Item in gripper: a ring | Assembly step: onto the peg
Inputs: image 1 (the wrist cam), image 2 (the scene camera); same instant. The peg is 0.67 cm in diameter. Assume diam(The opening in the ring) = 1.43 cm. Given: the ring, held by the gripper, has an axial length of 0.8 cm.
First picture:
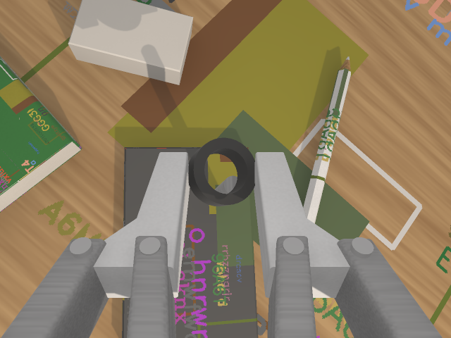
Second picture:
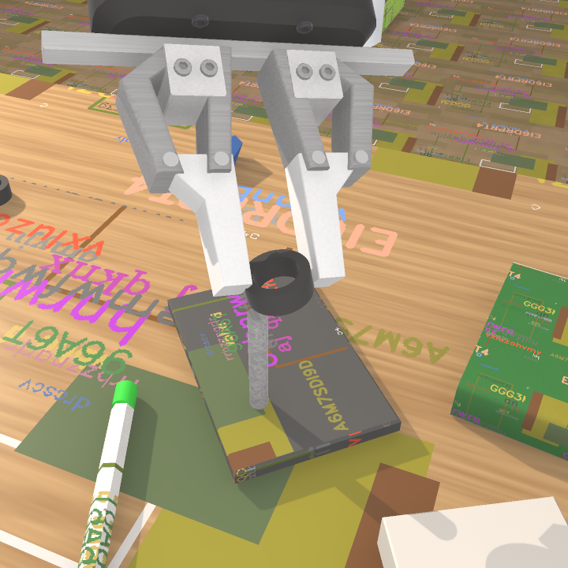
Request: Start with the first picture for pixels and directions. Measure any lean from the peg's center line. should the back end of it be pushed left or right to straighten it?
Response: left

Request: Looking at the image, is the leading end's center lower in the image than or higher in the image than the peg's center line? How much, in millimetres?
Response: higher, 2 mm

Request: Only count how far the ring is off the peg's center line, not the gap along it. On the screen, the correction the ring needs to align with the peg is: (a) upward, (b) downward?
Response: (b) downward
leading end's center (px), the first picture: (217, 174)
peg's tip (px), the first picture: (233, 184)
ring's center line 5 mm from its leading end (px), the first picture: (222, 172)
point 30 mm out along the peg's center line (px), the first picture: (253, 169)
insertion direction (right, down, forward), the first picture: [-0.15, 0.17, 0.97]
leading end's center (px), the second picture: (280, 292)
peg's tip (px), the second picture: (257, 313)
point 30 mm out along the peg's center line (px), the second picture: (256, 237)
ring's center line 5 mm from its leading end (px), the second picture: (277, 280)
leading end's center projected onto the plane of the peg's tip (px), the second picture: (280, 313)
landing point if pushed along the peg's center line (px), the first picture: (214, 178)

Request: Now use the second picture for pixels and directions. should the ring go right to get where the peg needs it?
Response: no

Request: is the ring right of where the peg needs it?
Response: yes
